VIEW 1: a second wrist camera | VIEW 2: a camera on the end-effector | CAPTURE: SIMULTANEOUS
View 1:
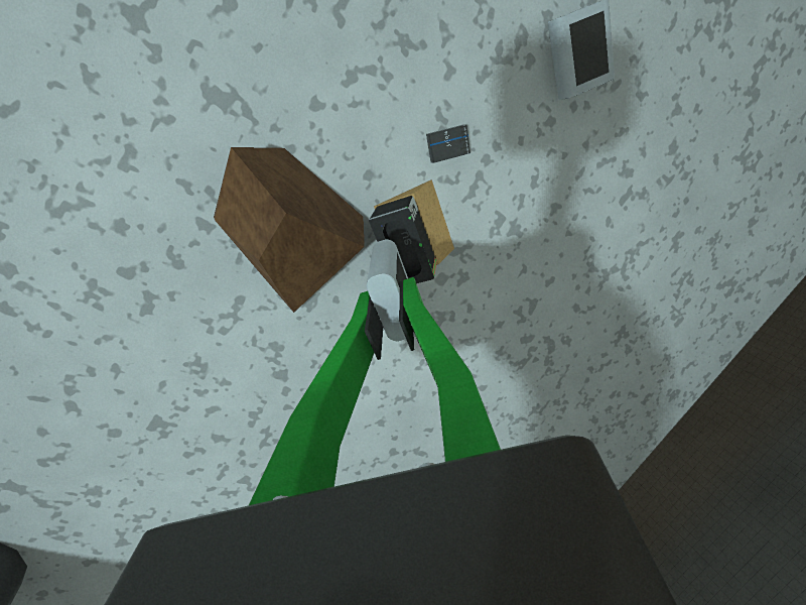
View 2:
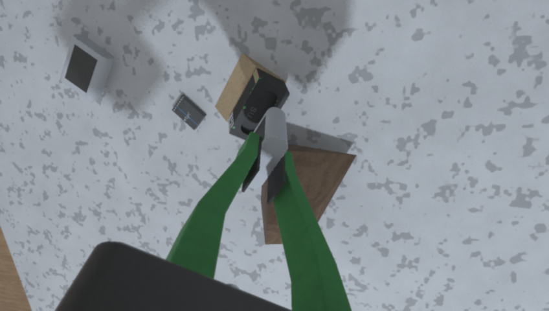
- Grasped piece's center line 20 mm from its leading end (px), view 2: [264, 145]
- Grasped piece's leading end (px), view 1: [392, 270]
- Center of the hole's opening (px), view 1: [402, 250]
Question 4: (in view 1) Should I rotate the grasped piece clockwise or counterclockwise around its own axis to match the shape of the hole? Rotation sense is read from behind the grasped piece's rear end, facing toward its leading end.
Counterclockwise
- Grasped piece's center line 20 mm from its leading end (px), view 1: [391, 287]
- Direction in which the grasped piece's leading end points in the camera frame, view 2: [0.00, -0.49, 0.87]
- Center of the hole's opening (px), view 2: [258, 113]
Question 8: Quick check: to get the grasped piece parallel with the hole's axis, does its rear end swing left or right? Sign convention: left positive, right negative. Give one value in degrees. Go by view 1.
7
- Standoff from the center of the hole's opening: 23 mm
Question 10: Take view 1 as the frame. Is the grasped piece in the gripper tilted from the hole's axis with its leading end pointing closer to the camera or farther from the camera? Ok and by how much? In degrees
6 deg farther
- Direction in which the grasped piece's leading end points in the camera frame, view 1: [0.00, -0.49, 0.87]
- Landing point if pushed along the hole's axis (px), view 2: [261, 114]
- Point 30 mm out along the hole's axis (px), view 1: [394, 274]
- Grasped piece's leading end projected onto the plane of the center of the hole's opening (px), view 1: [399, 251]
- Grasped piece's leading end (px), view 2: [265, 130]
